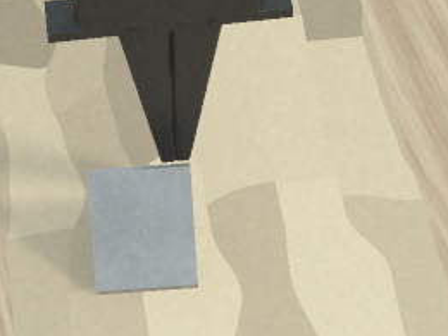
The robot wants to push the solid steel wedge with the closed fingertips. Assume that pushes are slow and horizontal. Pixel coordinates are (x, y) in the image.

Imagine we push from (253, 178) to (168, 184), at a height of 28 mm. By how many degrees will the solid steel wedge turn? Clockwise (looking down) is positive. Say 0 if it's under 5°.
-19
